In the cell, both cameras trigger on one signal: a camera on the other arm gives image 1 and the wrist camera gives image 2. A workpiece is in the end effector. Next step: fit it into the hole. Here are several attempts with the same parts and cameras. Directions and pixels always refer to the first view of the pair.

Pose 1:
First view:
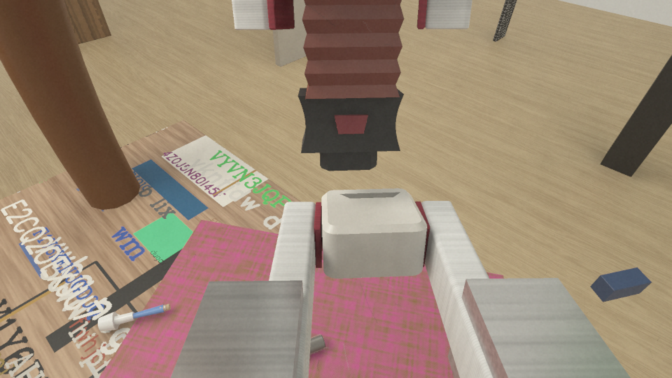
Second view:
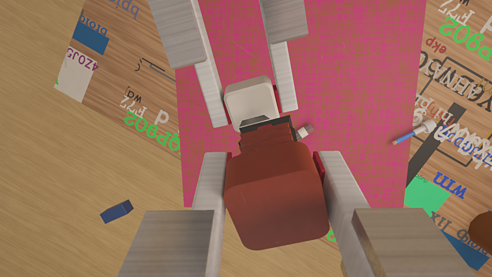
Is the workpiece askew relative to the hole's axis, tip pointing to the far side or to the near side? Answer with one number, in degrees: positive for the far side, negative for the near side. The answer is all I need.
0
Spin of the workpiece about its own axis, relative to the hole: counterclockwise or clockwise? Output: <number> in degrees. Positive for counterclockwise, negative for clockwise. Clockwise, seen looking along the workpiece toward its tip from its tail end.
0
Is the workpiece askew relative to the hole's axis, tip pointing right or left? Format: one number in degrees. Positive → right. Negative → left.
0
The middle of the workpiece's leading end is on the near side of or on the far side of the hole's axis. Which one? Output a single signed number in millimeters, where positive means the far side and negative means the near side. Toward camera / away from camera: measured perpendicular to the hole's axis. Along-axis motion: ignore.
0.7
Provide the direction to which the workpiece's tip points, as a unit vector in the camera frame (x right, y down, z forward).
[0.01, 0.91, 0.41]

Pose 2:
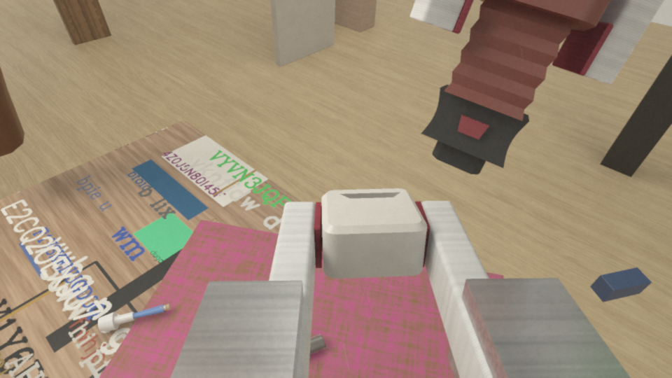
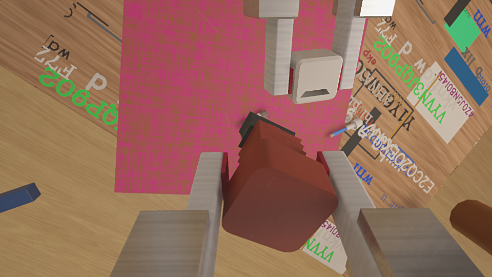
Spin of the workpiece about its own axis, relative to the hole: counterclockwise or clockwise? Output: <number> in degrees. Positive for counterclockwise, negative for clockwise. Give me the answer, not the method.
-28
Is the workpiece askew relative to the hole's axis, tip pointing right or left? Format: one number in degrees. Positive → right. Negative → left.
-17
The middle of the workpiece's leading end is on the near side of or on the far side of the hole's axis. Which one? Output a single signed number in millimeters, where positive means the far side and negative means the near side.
22.2
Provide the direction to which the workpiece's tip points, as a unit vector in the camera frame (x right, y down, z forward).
[-0.28, 0.85, 0.45]

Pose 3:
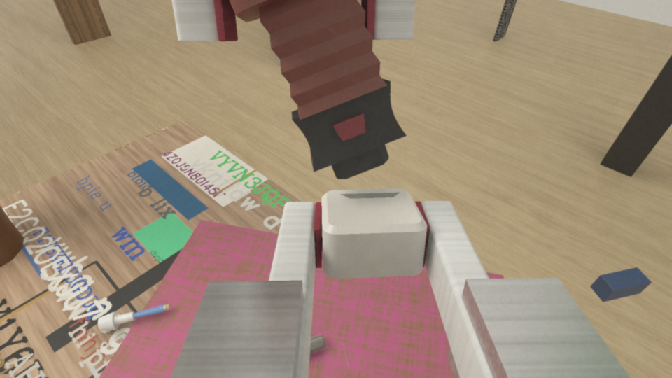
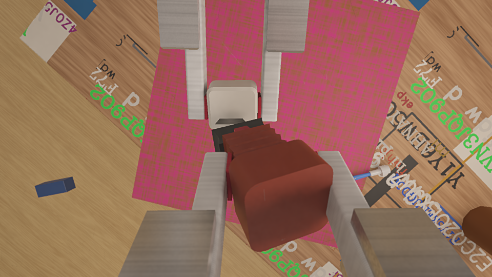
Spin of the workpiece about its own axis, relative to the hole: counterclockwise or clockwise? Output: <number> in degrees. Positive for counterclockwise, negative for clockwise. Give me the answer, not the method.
5
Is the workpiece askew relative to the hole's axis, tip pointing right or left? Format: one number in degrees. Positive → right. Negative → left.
19
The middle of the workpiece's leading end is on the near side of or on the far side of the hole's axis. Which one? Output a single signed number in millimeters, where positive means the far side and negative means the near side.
0.7
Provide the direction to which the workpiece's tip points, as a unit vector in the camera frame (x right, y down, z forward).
[0.34, 0.86, 0.38]

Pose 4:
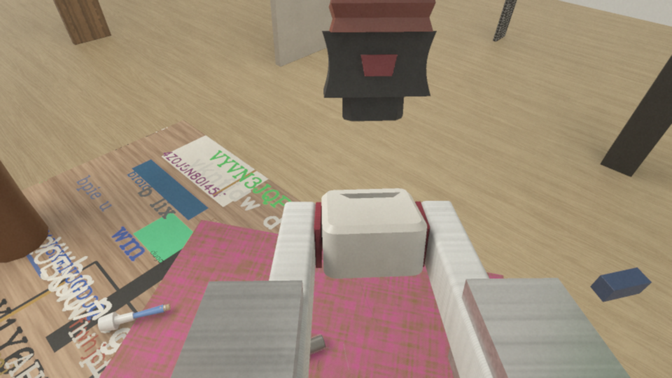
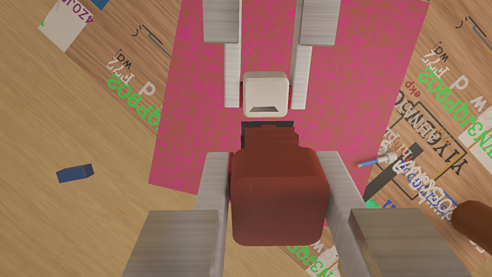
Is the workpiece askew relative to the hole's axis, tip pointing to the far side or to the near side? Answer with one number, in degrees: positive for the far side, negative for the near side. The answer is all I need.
0
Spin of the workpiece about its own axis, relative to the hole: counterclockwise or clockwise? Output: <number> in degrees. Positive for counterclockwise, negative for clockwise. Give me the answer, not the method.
0
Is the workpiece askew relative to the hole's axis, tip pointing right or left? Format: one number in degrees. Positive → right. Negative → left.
0
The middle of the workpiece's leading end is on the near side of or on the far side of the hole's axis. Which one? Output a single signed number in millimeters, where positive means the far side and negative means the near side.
0.0
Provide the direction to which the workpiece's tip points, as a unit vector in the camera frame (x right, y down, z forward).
[0.01, 0.91, 0.41]

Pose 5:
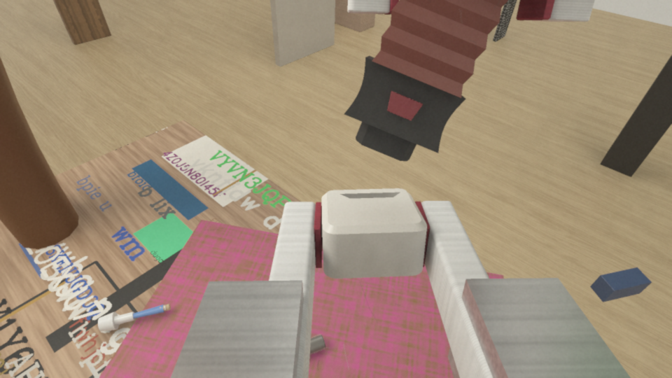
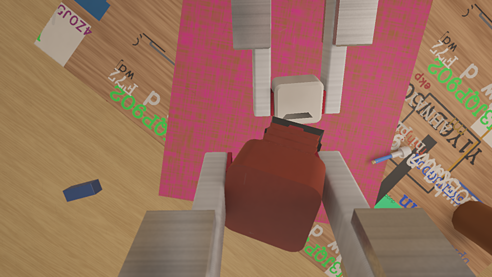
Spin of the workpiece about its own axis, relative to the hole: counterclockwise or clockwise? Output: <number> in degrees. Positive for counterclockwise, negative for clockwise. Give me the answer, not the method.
-12
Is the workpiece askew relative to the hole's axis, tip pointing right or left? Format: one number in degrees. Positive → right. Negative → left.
-21
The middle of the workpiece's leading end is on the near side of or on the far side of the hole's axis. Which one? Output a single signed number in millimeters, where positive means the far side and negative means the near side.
1.2
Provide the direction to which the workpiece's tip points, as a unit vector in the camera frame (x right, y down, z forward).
[-0.35, 0.85, 0.40]

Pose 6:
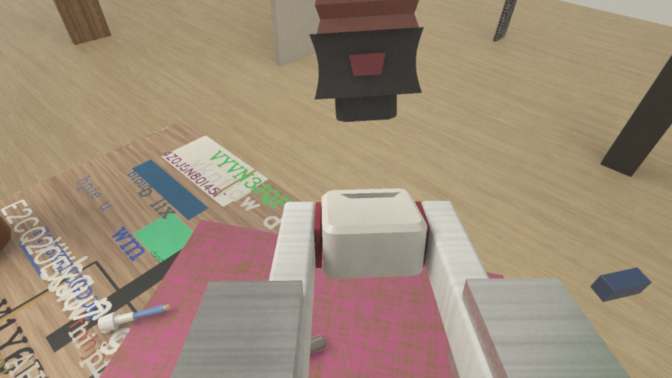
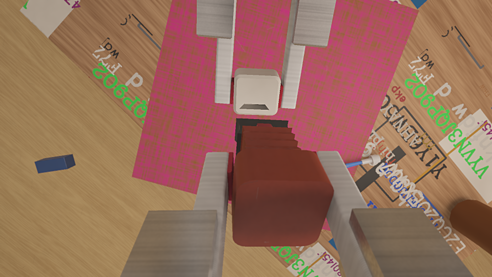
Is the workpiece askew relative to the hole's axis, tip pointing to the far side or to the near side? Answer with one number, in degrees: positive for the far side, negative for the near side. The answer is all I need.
-1
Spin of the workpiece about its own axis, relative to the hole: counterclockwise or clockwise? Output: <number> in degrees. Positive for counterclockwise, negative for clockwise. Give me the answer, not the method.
-2
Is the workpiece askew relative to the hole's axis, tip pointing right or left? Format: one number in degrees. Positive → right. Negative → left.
3
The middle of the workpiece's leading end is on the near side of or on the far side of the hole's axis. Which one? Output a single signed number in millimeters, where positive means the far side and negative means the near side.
-0.4
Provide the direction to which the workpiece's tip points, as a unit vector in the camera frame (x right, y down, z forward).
[0.06, 0.92, 0.39]
